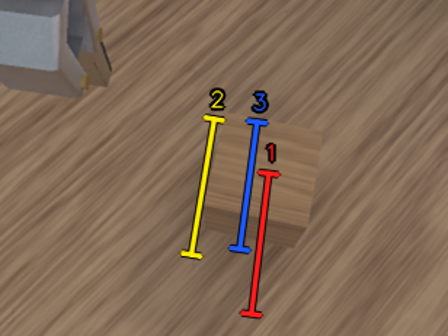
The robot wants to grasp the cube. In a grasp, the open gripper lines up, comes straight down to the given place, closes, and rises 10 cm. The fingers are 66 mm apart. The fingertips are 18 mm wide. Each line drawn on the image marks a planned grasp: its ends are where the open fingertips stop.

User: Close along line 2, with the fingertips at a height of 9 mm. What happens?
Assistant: It's held firmly, and lifts cleanly.
